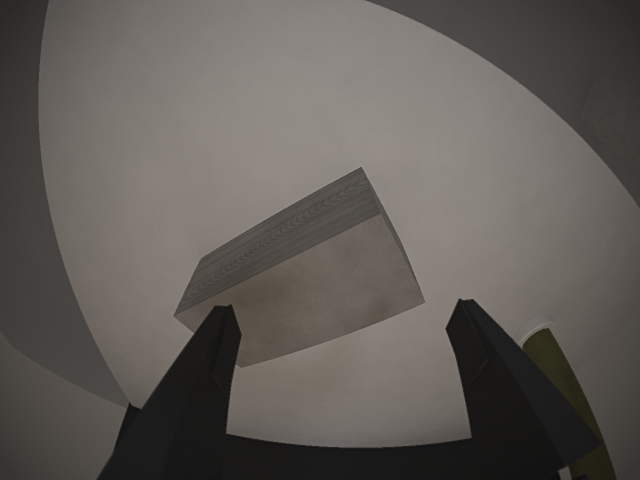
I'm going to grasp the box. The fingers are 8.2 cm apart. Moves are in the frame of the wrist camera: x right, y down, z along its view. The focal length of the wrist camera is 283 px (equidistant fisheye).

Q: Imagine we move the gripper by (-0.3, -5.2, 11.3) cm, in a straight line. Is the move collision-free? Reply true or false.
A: false
